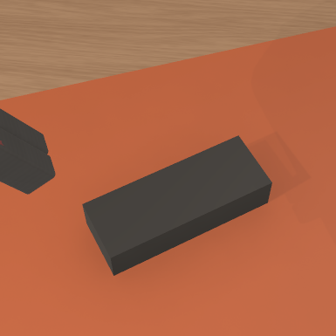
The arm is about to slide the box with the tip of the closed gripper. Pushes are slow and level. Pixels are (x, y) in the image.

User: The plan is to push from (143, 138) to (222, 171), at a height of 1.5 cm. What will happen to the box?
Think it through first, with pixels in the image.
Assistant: In the image, it goes mostly right.
The center of mass is at (178, 203).
The push's line passes above the center of mass.
Pushing right, above the center of mass, turns it clockwise.
Answer: It slides, and turns clockwise by about 25° (seen from above).
